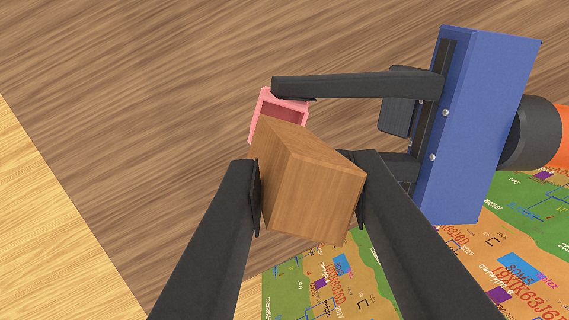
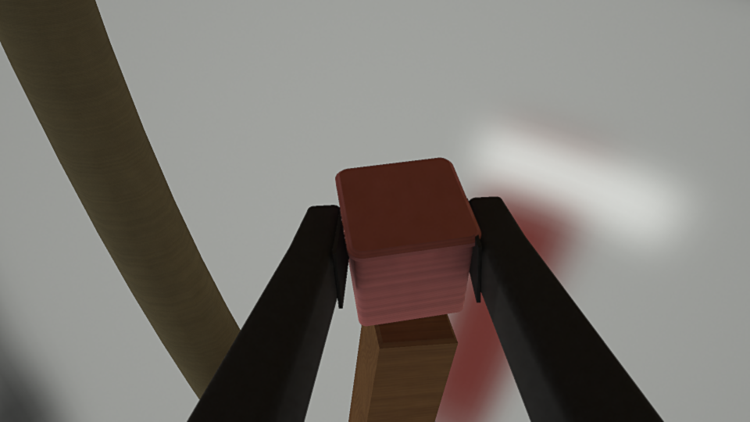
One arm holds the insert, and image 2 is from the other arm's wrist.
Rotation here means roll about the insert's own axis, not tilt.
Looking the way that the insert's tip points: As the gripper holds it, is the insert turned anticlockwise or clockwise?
Clockwise
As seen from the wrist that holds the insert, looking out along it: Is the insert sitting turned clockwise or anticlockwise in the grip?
Clockwise
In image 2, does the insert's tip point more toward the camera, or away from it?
Toward
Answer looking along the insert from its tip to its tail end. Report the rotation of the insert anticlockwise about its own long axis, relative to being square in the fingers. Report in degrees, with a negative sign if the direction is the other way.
22
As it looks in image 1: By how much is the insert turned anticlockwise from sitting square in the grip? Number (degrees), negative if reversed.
-22
